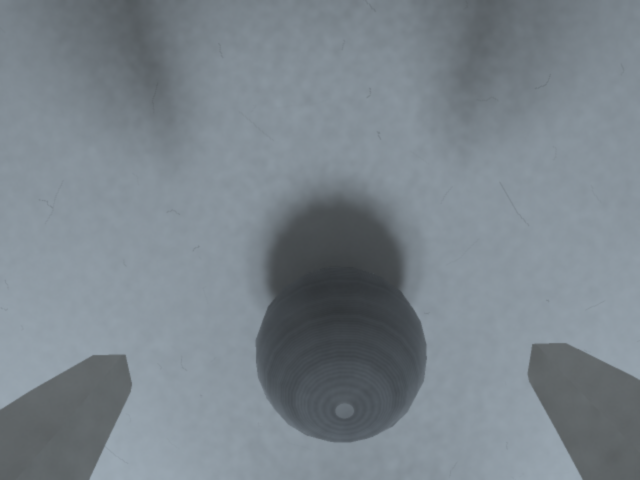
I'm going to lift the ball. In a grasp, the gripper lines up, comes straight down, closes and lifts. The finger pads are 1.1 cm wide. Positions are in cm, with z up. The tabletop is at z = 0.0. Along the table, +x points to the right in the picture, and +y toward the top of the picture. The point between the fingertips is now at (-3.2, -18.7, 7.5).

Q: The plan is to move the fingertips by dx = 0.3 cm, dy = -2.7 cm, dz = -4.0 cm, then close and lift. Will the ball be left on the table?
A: No
